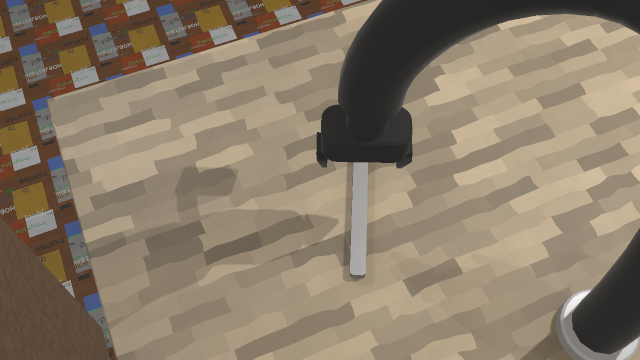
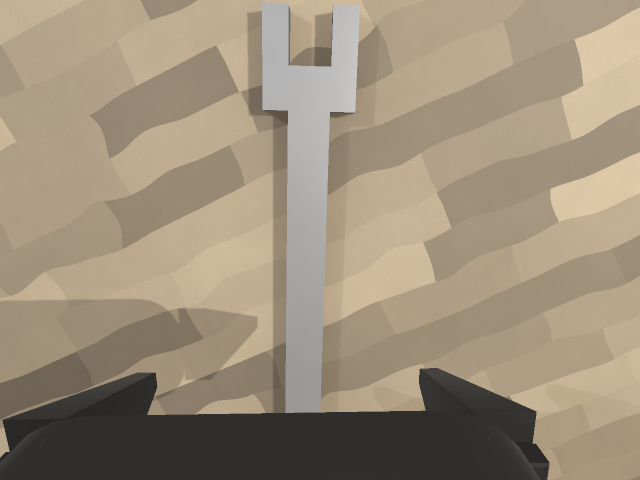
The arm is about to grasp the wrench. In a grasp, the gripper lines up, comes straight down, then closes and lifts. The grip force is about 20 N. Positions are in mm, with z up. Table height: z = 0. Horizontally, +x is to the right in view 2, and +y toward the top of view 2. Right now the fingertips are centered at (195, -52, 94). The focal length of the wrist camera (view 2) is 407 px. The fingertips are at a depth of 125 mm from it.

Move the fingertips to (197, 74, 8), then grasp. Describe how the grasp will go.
It swings in the fingers, since they grip too far from its center of mass.

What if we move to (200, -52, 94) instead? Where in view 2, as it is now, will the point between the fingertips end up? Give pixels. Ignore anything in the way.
(303, 377)

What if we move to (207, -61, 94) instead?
(327, 404)

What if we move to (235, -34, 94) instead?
(420, 323)
